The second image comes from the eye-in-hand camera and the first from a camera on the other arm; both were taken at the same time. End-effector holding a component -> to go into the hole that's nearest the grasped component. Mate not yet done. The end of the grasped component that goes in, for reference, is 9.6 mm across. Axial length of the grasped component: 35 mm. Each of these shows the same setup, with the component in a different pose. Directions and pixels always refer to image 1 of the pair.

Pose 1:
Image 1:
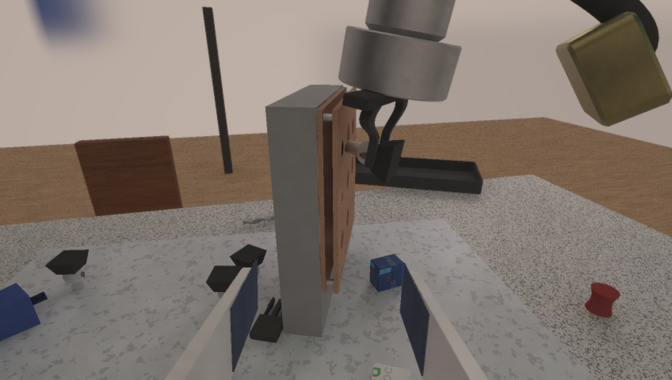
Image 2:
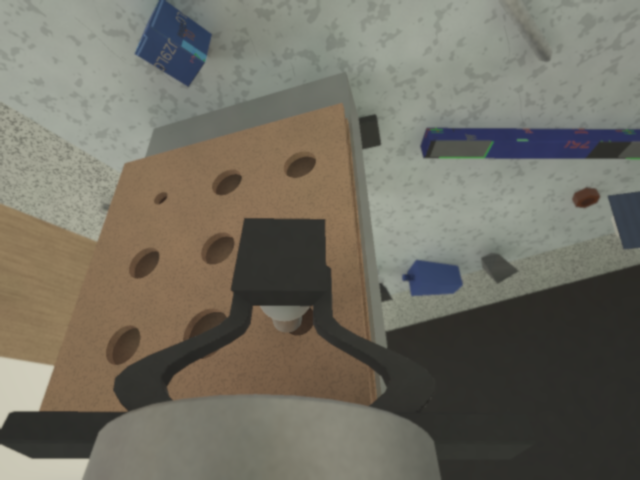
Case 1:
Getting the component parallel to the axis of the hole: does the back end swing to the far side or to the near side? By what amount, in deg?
15.6° to the far side
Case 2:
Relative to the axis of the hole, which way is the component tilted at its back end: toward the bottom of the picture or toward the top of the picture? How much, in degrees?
14.6° down
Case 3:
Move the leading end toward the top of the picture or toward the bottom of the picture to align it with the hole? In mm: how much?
1.7 mm down
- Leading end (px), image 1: (347, 146)
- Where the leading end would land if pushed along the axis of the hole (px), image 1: (342, 145)

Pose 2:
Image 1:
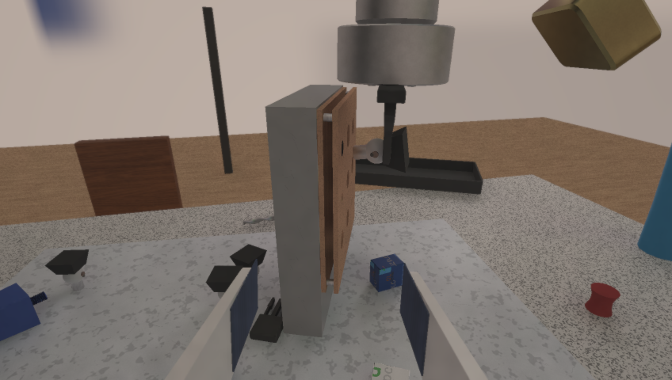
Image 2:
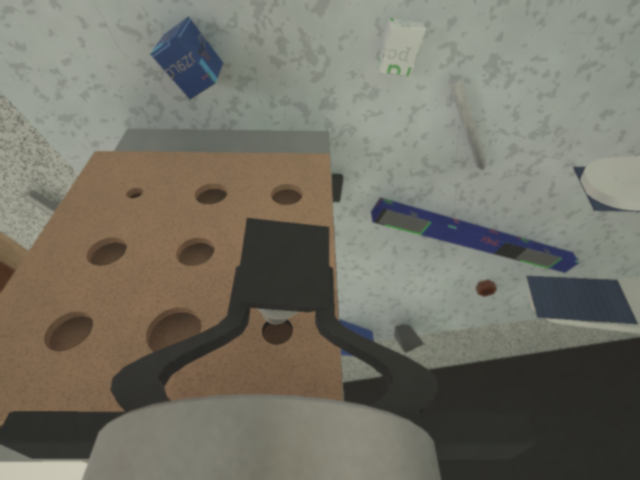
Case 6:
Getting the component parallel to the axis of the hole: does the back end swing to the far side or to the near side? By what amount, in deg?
10.7° to the far side
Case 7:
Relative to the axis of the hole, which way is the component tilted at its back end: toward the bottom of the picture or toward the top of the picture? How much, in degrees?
6.1° up
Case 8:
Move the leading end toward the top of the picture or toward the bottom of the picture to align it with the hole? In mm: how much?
2.5 mm up
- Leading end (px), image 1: (354, 152)
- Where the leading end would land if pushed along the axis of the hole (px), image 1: (342, 152)

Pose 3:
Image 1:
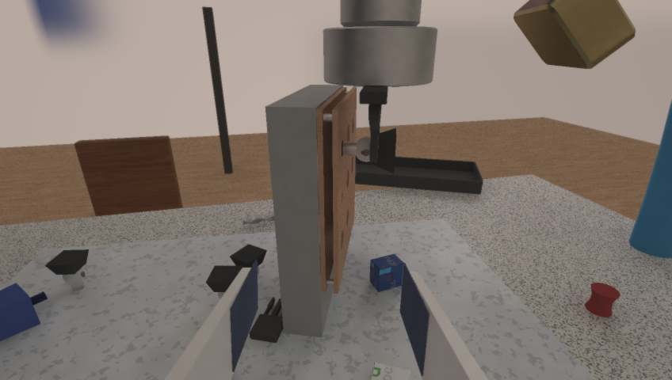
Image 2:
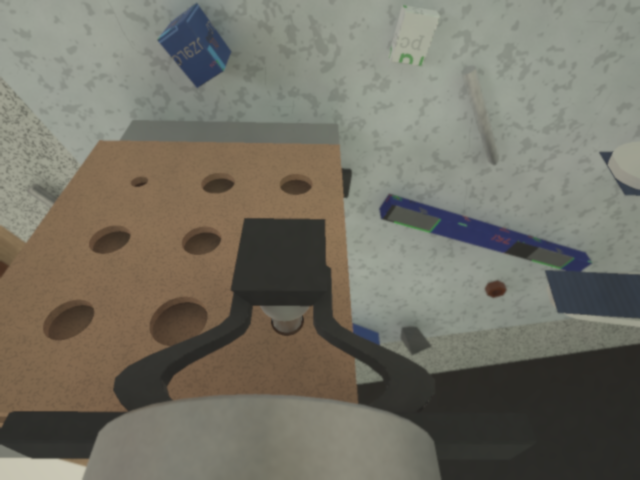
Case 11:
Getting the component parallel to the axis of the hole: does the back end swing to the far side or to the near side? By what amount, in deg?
0.0°
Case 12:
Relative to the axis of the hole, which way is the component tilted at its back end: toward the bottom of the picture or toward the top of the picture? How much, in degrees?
0.0°
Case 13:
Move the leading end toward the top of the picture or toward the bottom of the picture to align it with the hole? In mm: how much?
0.0 mm
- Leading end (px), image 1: (343, 148)
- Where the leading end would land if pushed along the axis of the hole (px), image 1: (342, 148)

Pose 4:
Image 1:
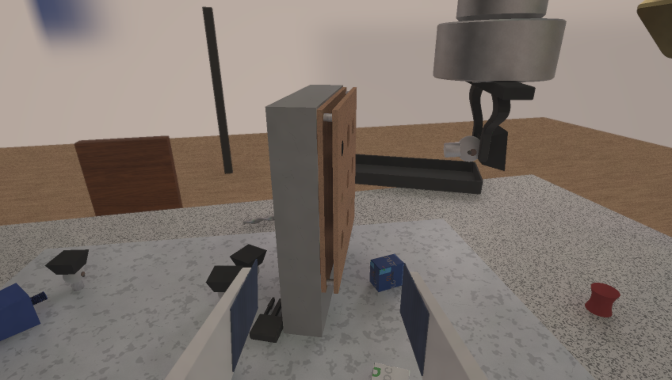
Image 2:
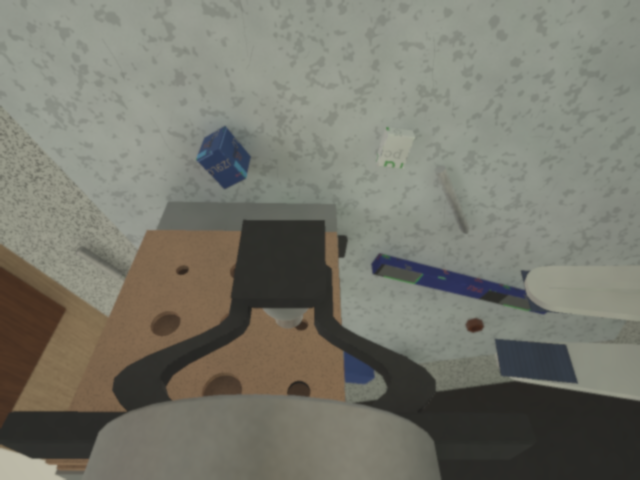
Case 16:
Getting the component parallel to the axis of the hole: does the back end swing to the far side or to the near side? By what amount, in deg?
0.8° to the far side
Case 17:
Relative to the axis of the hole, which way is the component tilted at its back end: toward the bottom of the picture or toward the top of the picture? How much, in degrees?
5.5° up
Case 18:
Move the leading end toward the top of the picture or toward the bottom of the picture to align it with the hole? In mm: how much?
1.1 mm down
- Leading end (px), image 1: (444, 150)
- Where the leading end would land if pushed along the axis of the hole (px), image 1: (342, 146)

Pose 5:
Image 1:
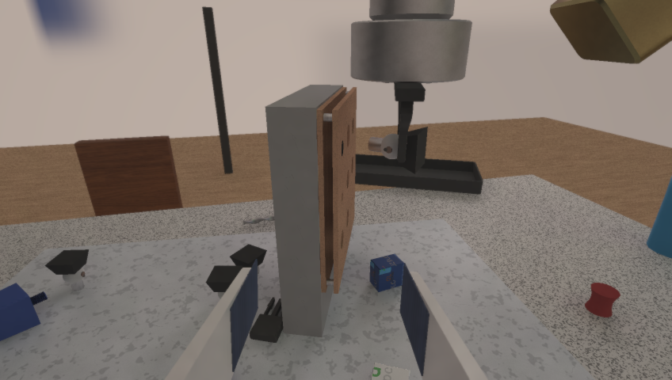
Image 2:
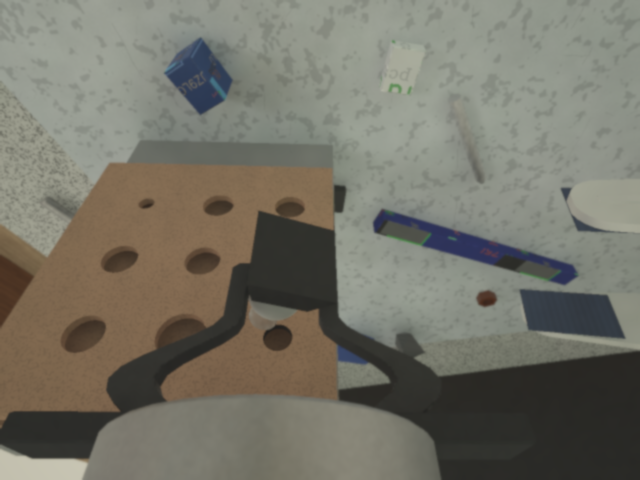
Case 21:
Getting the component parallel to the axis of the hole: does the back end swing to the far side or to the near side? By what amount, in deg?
19.2° to the far side
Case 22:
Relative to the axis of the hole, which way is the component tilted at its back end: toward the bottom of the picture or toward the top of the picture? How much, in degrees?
4.6° down
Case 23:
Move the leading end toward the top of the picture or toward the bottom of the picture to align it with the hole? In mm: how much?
3.7 mm down
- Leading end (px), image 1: (370, 143)
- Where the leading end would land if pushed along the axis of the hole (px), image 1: (343, 142)
